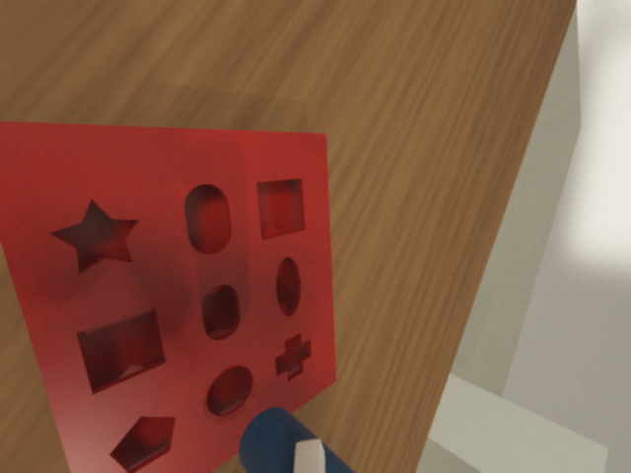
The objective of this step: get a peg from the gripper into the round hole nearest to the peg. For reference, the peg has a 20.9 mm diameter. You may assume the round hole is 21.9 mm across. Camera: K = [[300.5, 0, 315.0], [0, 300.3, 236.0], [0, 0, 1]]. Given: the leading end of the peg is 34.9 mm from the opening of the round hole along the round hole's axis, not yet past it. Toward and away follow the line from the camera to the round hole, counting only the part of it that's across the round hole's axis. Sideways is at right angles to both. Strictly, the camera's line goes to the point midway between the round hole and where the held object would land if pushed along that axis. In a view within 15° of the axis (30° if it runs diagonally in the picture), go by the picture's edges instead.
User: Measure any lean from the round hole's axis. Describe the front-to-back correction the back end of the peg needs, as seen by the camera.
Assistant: Leaning away from the camera
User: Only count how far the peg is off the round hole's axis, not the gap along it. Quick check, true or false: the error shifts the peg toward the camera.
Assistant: True
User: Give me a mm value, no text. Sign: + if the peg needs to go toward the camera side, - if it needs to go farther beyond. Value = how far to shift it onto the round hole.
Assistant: -6.6
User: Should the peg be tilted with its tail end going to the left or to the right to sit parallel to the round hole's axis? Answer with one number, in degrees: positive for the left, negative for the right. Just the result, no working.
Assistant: -1
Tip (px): (268, 439)
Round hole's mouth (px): (232, 392)
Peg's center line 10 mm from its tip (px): (283, 457)
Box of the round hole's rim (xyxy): [208, 367, 254, 418]
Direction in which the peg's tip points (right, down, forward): [-0.57, 0.02, 0.82]
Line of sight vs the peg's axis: 40°
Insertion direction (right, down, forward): [-0.67, -0.14, 0.73]
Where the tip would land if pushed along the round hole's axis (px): (222, 387)
